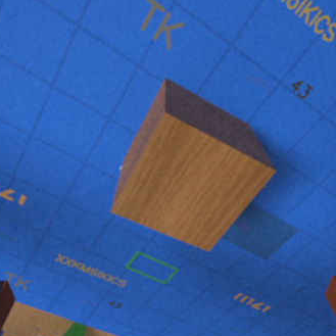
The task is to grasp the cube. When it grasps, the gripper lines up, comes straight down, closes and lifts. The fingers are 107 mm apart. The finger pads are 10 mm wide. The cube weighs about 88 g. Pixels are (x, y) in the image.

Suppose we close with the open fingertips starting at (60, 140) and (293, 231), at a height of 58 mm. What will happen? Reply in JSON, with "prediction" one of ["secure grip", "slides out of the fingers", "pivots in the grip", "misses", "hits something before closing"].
{"prediction": "misses"}
